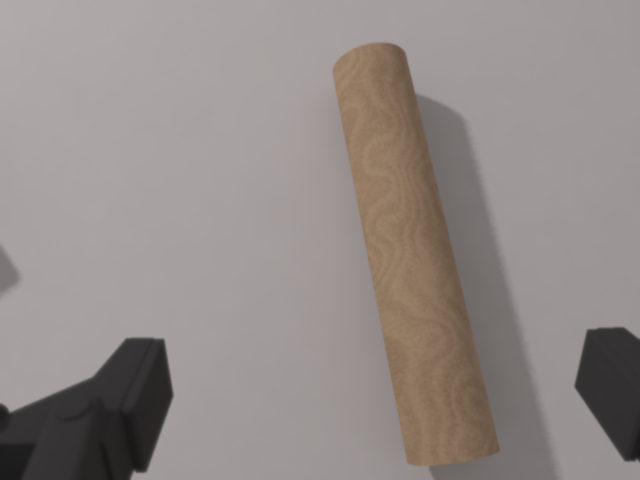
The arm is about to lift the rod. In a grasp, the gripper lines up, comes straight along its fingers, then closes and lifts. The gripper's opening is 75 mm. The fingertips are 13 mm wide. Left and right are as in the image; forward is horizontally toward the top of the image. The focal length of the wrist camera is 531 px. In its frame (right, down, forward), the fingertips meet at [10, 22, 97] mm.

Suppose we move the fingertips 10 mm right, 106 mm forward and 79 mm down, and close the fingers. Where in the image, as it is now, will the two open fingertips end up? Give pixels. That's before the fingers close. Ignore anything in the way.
[273, 89] and [470, 85]

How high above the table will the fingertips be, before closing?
35 mm

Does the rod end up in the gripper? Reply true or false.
false

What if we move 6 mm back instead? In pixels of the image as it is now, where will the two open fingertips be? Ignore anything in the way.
[169, 401] and [586, 392]

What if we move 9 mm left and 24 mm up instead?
[55, 359] and [592, 347]
